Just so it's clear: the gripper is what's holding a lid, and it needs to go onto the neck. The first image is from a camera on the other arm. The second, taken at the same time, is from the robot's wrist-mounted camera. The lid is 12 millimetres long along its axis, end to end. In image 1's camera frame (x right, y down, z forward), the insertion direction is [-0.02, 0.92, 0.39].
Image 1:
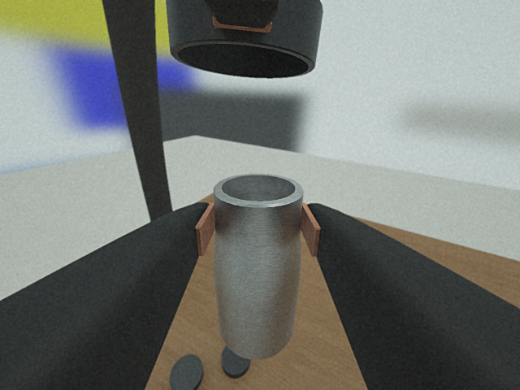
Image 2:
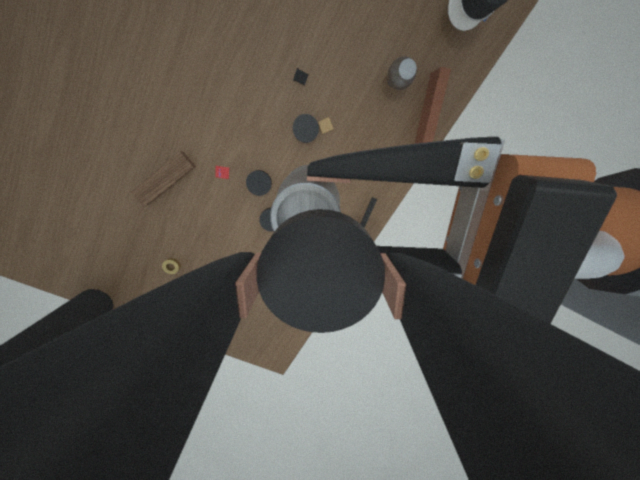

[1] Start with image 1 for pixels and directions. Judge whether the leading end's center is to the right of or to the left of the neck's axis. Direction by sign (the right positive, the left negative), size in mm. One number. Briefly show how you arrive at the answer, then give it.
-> Leading end at (245, 65), neck at (258, 185)
Gap along the axis ≈ 42.9 mm
Pushed straight on, it lands at (246, 192)
Its miss has a component of 12.1 px to the left
Scale that way ≈ 2.41 px/mm
Offset = 12.1 / 2.41 = 5.0 mm
Final answer: -5.0

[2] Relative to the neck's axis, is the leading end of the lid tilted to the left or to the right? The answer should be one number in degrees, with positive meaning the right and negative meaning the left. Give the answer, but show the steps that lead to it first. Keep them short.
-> Leading end at (245, 65)
10 mm back along its center line: (246, 25)
If it were straight, that would be at (244, 25)
The difference has a component of 1.8 px to the right
At about 3.42 px/mm, that's 1.8 / 3.42 = 0.5 mm
Its tail end leans asin(0.5 / 10) = 3° that way, so its leading end points to the left
Final answer: -3

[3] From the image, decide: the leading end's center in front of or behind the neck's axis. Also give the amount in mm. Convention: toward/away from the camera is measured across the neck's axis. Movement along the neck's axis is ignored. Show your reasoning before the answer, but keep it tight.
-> Image 1: leading end at (245, 65), neck at (258, 185)
Image 2: leading end at (320, 264), neck at (305, 219)
Let g be the gap along the axis, d the offset away from image 1's camera, and s the offset to the right in image 1
s ≈ -5.0 mm
In image 1 it looks 37.5 mm out along the axis: 0.94 g + 0.35 d + 0.01 s = 37.5
In image 2 it looks 8.0 mm across the axis (right is positive): -0.99 d - 0.13 s = 8.0
Solving: g = 42.7 mm, d = -7.4 mm
Final answer: In front, 7.4 mm

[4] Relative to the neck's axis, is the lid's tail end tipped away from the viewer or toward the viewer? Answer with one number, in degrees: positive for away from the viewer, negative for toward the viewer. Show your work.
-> If it were straight, the lid would be seen about 100° from end-on
It's seen about 101° from end-on
Its tail end leans 101 - 100 = 1° away from the viewer, so its leading end points toward the viewer
Final answer: 1
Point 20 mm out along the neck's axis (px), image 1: (259, 138)
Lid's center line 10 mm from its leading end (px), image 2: (320, 276)
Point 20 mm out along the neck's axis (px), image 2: (304, 231)
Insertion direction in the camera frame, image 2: [-0.01, -0.36, 0.93]
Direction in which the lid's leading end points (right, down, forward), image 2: [0.01, -0.32, 0.95]
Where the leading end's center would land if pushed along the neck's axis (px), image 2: (319, 228)

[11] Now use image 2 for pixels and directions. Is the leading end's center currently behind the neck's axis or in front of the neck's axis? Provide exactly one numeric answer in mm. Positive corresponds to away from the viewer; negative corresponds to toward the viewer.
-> 4.8
